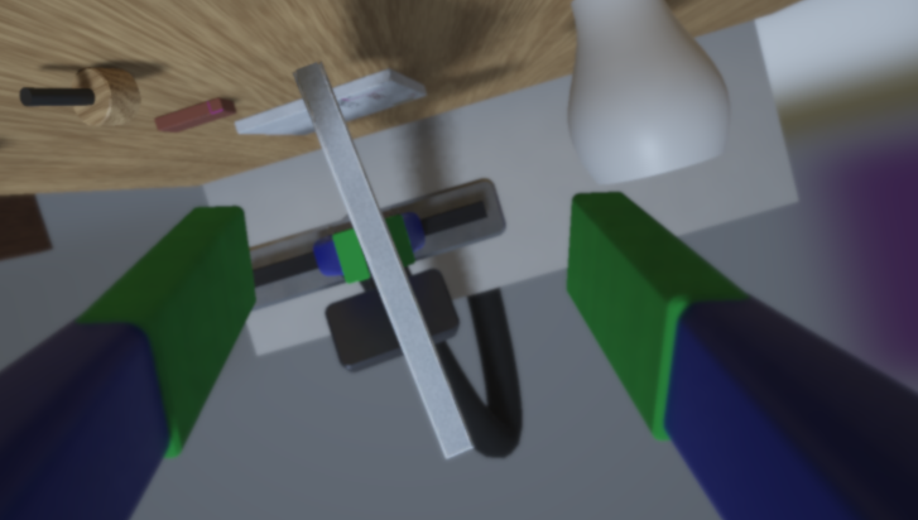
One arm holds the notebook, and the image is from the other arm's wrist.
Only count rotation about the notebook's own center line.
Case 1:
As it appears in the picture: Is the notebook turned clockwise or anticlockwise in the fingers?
anticlockwise
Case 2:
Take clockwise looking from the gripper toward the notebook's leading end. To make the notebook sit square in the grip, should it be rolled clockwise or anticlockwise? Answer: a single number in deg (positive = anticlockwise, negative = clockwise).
5
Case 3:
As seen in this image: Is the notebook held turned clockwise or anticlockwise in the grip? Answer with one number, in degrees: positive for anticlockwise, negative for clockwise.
5
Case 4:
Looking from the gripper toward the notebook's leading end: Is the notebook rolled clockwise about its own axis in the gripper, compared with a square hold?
yes
